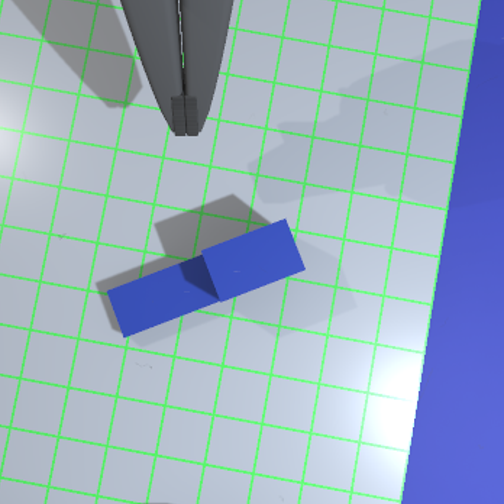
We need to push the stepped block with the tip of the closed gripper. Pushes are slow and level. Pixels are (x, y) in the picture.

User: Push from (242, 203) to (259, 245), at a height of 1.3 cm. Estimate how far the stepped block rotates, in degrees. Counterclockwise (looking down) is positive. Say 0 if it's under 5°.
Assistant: -15

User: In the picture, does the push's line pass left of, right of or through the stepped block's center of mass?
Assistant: Right of it

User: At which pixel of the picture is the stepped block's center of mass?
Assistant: (227, 271)

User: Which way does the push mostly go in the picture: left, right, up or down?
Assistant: down
